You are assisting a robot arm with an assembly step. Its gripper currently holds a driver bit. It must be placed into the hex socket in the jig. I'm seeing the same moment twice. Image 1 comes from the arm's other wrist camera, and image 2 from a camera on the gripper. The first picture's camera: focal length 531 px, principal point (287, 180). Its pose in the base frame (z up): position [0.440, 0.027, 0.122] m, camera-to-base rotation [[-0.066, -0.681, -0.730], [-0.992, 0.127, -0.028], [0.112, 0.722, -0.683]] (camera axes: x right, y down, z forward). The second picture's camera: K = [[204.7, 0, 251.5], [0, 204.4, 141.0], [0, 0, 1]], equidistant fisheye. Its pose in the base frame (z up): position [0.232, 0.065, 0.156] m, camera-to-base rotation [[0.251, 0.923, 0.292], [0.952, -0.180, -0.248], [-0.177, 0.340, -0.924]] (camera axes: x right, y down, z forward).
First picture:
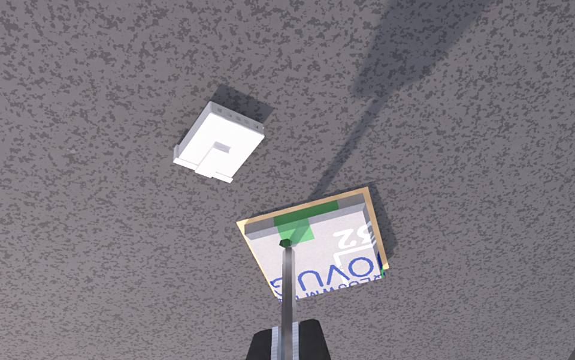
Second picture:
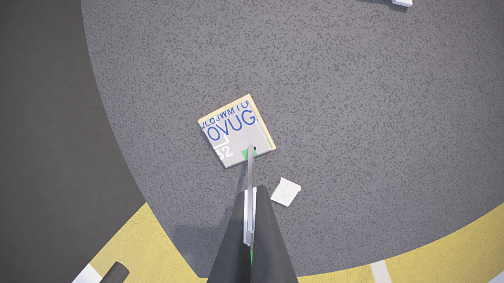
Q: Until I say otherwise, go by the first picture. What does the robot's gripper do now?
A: Tilt the driver bit's tail end 4° right and 16° to the far side, pivoting on its tip. Roll it 16° counterclockwise, as seen from its tail end. Shift the driver bit 0.7 mm left and 2.9 mm to the near side. Then guide it straight in.
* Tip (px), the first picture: (288, 251)
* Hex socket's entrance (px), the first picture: (285, 243)
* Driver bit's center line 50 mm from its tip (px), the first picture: (289, 353)
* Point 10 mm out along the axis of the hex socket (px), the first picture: (288, 264)
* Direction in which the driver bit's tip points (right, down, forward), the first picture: [0.00, -0.45, 0.89]
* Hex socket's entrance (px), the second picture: (253, 148)
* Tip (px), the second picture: (251, 146)
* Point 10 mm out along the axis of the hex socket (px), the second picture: (251, 154)
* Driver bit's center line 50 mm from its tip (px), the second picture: (250, 199)
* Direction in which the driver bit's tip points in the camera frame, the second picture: [0.00, -0.62, 0.78]
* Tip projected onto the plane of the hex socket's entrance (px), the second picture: (251, 145)
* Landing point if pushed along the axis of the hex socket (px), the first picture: (288, 248)

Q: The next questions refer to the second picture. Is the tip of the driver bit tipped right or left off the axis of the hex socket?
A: Left

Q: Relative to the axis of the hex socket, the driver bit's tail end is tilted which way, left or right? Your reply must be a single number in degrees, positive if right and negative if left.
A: +11
